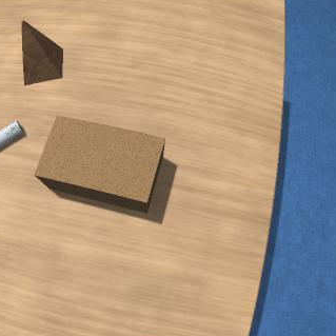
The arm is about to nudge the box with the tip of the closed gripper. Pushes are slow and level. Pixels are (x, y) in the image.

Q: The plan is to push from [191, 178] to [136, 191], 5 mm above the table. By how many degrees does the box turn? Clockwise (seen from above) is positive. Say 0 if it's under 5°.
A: 11
